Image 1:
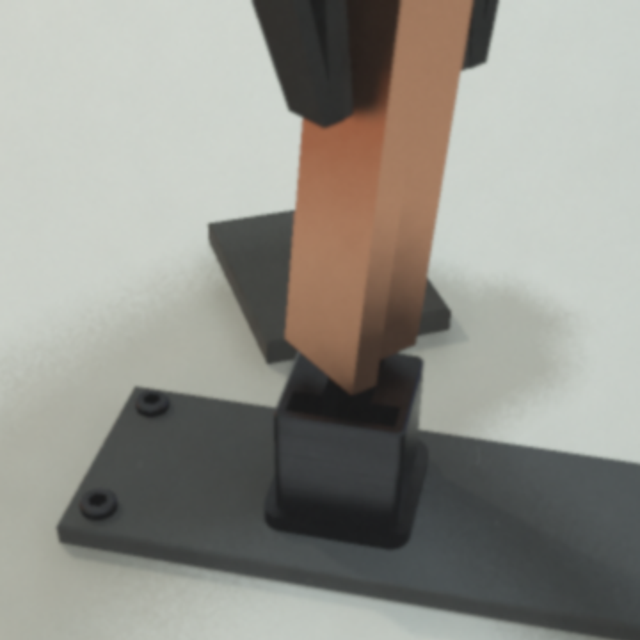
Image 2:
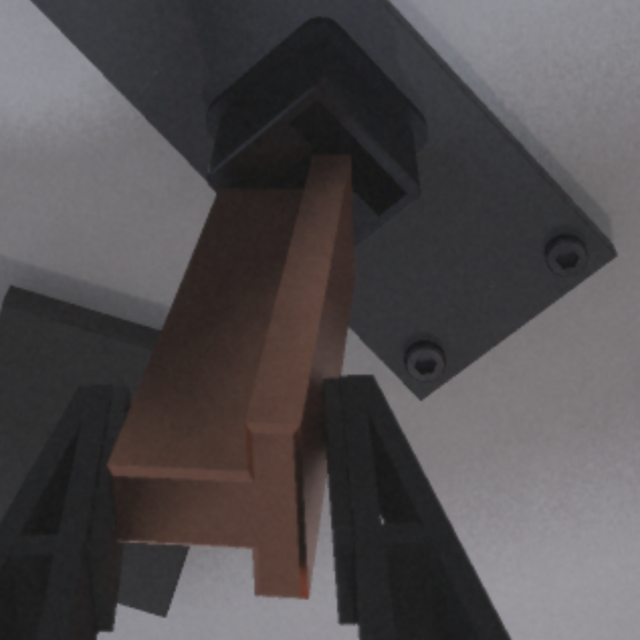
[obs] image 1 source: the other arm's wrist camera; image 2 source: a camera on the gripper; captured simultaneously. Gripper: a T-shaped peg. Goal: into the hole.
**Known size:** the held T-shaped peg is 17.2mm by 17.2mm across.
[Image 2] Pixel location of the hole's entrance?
(313, 187)
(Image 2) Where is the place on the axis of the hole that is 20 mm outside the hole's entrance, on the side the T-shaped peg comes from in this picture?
(309, 259)
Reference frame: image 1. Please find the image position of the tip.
(359, 352)
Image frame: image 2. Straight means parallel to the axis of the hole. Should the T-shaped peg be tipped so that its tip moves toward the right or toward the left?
Its tip should move toward the left.
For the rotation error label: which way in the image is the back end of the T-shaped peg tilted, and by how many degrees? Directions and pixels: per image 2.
Left, 4°
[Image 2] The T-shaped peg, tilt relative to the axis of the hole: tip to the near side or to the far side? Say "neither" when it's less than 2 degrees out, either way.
neither
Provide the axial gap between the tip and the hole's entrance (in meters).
0.004
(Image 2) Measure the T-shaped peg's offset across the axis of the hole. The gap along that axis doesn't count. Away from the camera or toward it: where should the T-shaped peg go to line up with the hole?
Toward it
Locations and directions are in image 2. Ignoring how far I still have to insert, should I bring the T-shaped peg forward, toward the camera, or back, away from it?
I should bring it forward.
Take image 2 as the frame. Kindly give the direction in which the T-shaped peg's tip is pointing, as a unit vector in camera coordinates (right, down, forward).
[0.16, -0.25, 0.96]
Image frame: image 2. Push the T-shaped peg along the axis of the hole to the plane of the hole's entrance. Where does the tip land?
(287, 203)
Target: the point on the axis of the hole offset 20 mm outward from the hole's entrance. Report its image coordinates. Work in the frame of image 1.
(354, 279)
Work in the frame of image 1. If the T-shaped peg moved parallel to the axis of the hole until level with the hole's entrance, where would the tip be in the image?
(359, 370)
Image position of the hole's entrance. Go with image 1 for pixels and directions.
(351, 384)
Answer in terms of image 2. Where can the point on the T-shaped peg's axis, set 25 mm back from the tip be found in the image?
(261, 307)
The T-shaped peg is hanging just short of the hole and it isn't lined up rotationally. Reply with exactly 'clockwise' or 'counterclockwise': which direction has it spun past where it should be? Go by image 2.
clockwise
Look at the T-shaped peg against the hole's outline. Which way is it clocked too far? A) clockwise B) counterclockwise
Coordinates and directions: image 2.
A
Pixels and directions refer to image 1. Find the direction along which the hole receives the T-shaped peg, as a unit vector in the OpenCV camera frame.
[-0.02, 0.76, 0.65]
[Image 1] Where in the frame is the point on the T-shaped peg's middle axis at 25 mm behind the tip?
(377, 214)
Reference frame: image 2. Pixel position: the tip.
(286, 215)
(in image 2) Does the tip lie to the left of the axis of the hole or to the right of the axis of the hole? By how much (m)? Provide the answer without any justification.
0.003 m left
